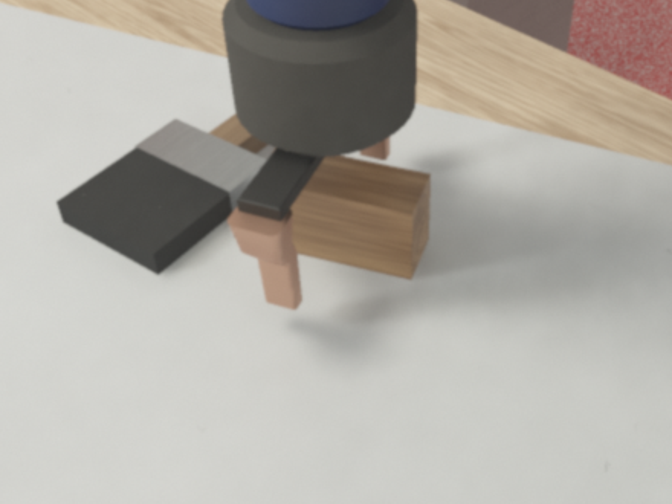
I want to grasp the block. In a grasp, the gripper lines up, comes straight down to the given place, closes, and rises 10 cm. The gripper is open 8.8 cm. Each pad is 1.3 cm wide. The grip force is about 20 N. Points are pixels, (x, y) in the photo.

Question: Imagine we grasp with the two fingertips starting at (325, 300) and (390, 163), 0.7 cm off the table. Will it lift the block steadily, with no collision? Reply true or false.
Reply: true
